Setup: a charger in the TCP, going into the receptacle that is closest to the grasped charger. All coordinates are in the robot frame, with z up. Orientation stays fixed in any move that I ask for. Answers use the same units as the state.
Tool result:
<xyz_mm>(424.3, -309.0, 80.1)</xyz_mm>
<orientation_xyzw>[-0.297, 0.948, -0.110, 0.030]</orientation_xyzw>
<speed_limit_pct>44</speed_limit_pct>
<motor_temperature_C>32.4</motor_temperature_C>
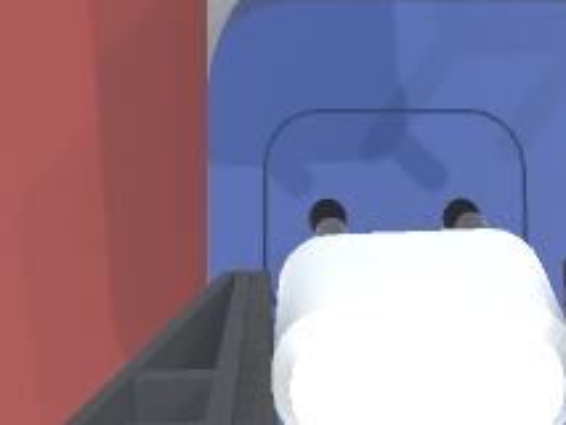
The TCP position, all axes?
(424.3, -309.0, 80.1)
